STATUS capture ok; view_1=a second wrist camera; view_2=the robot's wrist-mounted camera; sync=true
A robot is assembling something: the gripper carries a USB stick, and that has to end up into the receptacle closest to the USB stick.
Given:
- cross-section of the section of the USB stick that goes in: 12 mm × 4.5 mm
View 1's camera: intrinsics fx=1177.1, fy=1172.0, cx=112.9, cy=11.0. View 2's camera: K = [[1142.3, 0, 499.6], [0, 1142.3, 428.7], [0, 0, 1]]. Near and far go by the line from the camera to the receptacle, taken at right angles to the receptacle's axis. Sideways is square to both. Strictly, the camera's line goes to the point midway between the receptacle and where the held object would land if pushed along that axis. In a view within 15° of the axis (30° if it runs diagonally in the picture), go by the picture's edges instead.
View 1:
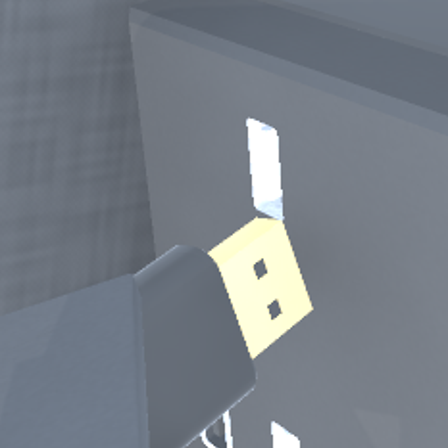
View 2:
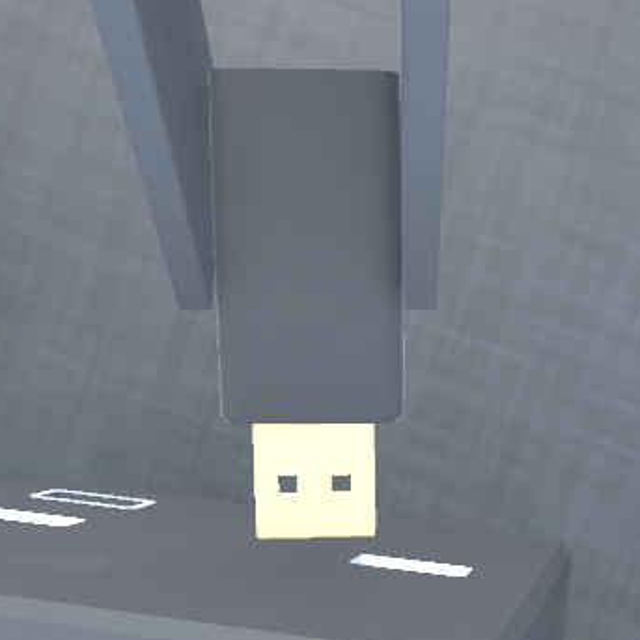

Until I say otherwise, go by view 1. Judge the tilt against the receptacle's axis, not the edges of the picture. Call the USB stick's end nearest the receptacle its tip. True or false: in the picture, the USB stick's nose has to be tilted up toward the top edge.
False
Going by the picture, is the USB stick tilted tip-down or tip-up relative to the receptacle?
tip-up
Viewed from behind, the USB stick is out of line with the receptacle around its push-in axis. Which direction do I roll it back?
Clockwise
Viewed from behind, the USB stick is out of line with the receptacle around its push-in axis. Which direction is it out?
Counterclockwise
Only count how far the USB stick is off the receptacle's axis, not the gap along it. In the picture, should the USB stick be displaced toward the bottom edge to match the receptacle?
No
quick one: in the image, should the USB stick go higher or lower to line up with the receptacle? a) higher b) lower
a
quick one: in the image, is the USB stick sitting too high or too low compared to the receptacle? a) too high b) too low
b
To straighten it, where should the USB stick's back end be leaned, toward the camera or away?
It should be leaned away from the camera.
